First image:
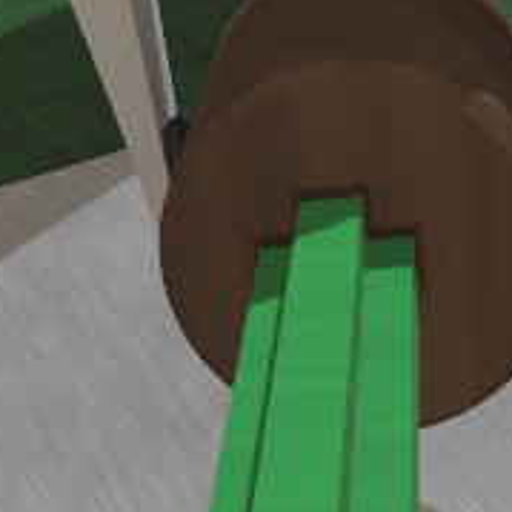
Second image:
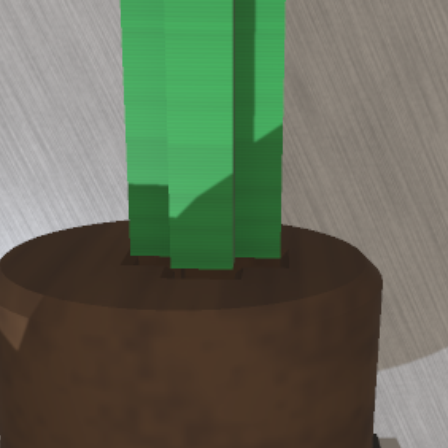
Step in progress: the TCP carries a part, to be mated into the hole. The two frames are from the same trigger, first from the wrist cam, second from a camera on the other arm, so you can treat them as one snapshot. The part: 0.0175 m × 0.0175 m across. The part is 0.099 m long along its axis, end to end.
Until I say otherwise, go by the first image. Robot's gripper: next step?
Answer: It's lined up and straight, so slide it straight in.
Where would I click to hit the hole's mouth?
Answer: (340,266)
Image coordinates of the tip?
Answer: (339,270)
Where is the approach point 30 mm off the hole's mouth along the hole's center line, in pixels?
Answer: (328,391)
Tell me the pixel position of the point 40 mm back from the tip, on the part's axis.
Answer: (323,446)
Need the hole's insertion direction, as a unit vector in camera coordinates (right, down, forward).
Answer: [-0.03, -0.51, 0.86]
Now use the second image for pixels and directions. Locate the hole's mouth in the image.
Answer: (207,256)
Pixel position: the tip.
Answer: (207,249)
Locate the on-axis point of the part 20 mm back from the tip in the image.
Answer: (205,75)
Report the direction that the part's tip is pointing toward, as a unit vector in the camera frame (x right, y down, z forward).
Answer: [-0.01, 0.93, 0.38]
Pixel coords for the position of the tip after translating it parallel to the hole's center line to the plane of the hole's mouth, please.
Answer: (207,256)
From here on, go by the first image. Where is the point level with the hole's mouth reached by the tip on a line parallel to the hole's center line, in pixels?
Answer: (340,267)
